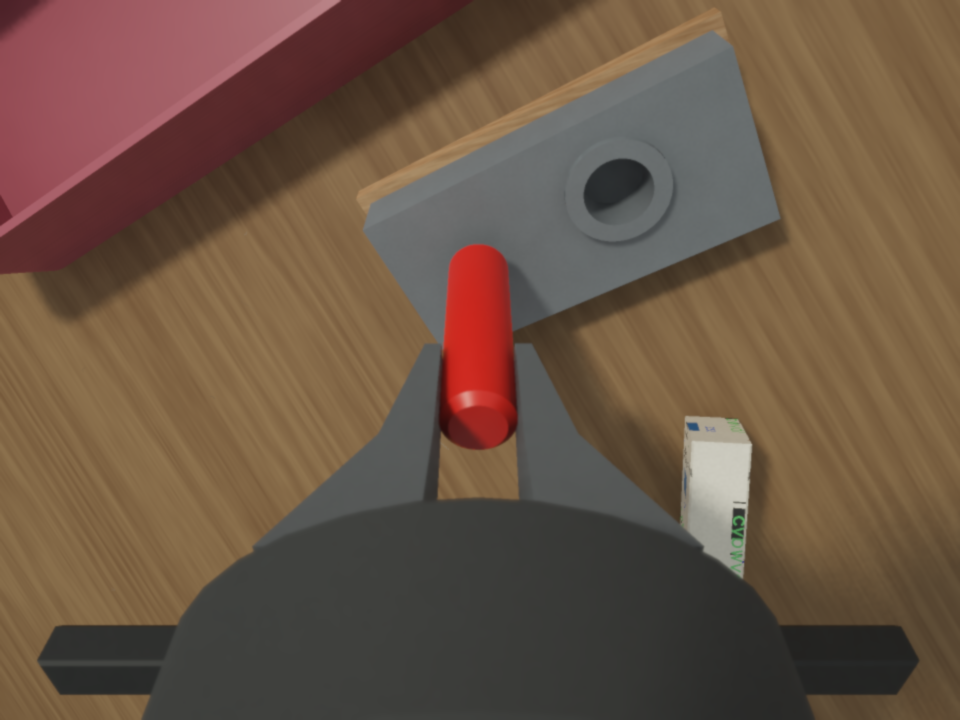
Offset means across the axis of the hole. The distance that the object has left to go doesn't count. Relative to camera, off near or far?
Far
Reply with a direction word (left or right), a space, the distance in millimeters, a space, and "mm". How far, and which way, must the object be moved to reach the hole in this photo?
right 38.6 mm
